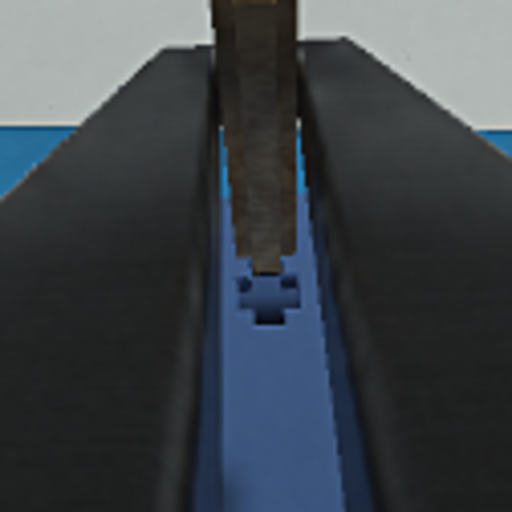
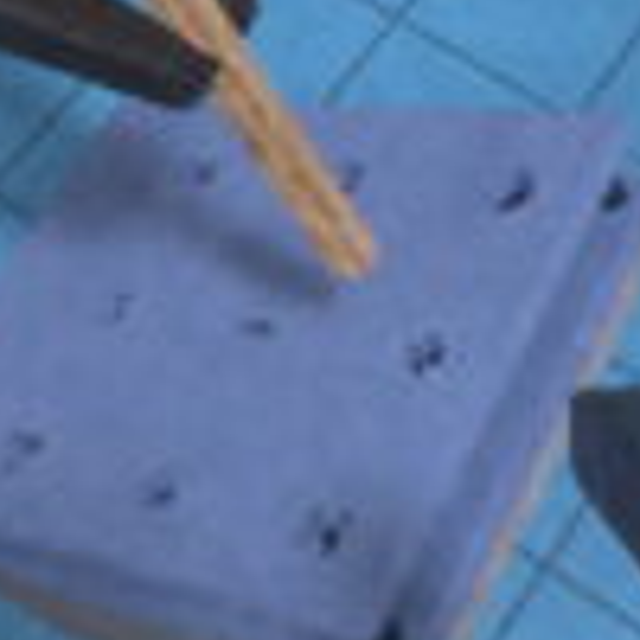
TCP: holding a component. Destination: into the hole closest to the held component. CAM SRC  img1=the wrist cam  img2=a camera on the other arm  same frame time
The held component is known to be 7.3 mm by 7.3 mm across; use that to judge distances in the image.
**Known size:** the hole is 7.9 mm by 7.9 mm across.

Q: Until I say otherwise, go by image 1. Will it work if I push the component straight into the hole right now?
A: Yes. It's lined up and straight, so guide it straight in.
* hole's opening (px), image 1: (267, 294)
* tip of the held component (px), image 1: (265, 243)
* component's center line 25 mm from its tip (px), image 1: (262, 169)
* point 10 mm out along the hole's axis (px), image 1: (265, 272)
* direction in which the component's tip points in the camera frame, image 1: [0.04, 0.53, 0.85]
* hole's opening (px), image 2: (419, 351)
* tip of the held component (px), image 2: (356, 261)
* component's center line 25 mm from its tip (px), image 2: (279, 148)
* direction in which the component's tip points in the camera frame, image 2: [0.52, 0.66, 0.55]
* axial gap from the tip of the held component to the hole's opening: 22 mm
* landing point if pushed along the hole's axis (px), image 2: (418, 352)
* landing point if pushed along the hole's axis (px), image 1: (268, 294)
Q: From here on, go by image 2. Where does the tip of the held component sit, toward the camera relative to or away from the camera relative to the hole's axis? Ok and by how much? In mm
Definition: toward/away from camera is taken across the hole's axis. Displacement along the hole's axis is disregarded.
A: 0 mm
